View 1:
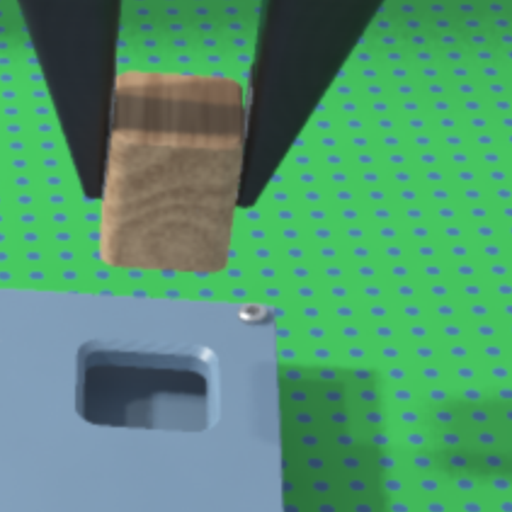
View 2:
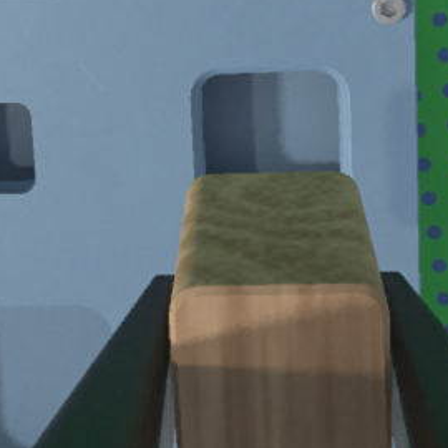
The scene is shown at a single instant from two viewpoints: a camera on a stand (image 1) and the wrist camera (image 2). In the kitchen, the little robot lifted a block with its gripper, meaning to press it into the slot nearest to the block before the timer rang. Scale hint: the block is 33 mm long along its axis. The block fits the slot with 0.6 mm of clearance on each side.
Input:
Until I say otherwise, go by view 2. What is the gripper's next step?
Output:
It's lined up and straight, so guide it straight in.
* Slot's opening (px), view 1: [147, 384]
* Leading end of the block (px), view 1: [163, 235]
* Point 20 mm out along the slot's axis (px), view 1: [155, 313]
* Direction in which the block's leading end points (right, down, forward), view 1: [0.01, 0.76, 0.65]
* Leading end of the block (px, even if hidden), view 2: [274, 251]
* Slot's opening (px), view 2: [271, 142]
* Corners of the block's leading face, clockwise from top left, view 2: [191, 177], [353, 173], [357, 324], [198, 326]
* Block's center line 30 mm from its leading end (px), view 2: [280, 374]
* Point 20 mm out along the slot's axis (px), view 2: [273, 187]
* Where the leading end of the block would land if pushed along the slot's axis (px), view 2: [270, 144]
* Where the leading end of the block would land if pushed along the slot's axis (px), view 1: [146, 385]
